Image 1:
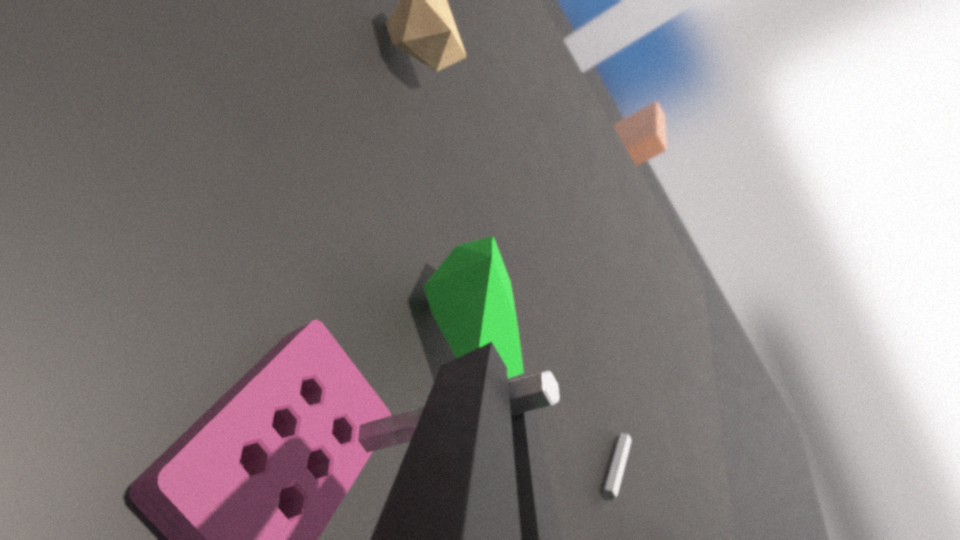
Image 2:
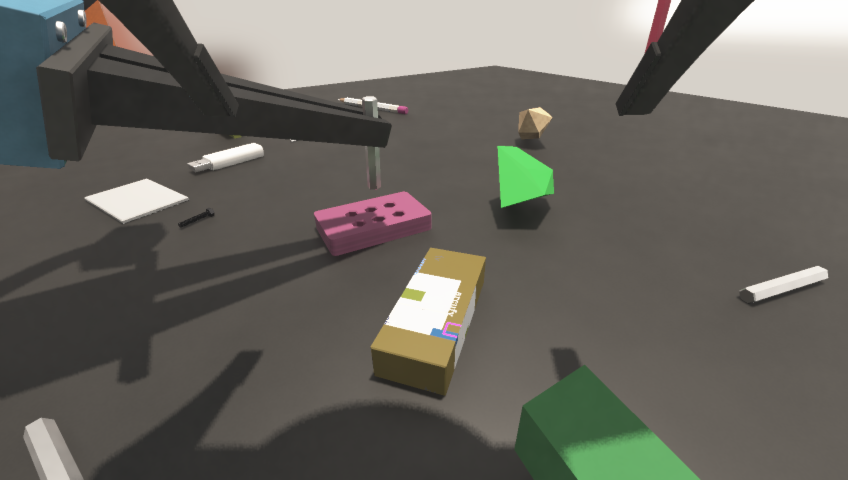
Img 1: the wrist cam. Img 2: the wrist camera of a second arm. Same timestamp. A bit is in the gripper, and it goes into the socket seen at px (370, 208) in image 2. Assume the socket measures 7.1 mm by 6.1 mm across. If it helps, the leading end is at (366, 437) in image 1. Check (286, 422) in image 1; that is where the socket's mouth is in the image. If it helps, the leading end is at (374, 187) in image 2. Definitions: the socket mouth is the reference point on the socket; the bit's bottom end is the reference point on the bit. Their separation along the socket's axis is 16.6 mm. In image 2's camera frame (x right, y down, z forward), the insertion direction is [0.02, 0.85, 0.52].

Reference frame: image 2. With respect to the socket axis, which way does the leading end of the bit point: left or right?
Left
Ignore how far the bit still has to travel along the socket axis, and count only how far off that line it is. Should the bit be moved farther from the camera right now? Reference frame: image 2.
Yes
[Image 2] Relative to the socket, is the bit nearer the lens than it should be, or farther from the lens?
Nearer
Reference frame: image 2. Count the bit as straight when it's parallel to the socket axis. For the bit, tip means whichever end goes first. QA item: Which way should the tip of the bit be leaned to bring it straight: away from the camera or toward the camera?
The tip should be leaned 4° toward the camera.
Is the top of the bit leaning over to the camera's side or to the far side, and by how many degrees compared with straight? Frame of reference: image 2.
To the camera's side, 4 degrees.
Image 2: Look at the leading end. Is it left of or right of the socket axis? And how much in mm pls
3.1 mm right
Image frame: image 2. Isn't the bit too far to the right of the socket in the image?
Yes
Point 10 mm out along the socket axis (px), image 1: (317, 409)
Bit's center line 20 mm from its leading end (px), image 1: (444, 416)
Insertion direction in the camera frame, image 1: [-0.80, 0.38, 0.46]
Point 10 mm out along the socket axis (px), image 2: (368, 192)
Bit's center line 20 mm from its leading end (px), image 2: (372, 149)
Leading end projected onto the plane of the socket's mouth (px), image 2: (377, 216)
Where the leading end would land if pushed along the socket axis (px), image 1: (313, 456)
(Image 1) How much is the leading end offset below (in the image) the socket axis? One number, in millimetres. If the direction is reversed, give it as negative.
9.2
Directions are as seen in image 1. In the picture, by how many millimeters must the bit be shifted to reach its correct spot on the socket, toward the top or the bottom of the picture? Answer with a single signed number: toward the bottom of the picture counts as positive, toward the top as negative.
-9.2 mm
